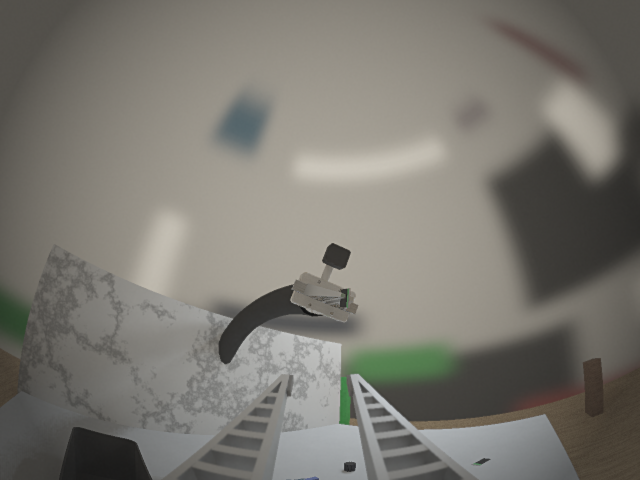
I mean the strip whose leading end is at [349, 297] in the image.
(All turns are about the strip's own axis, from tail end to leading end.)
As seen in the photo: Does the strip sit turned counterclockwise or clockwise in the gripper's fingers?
Counterclockwise
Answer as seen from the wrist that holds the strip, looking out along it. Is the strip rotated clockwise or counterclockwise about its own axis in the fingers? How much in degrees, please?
Clockwise, 17°
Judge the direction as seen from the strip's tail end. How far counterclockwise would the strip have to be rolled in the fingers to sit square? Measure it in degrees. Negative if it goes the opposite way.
17
